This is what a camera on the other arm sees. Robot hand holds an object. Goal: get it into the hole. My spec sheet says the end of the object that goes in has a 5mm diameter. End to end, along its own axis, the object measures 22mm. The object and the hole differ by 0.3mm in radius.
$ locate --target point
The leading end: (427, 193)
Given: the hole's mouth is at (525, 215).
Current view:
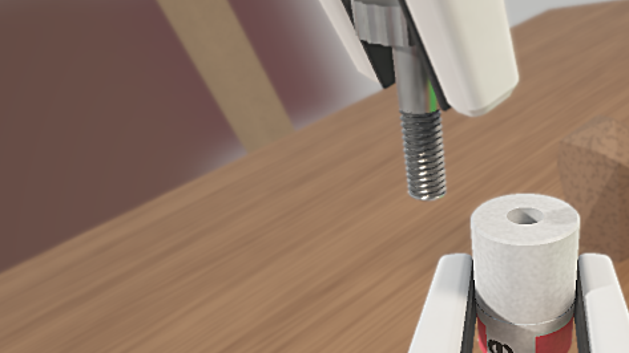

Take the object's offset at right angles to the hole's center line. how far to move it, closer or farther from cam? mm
farther, 7 mm

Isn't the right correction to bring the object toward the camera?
No

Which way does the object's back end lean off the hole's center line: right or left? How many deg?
Right, 1°

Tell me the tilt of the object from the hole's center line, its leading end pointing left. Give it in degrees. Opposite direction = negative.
1

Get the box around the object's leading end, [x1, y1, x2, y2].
[408, 184, 446, 201]

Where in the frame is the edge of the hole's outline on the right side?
(543, 215)

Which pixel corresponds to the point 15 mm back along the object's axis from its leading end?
(416, 71)

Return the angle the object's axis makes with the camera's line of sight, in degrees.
64°

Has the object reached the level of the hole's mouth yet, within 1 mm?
No

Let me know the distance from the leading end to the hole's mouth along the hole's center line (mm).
8 mm

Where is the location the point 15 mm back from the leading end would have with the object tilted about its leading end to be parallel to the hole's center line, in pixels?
(413, 70)

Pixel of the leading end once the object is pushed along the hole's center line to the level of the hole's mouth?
(433, 244)

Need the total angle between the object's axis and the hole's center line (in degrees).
2°
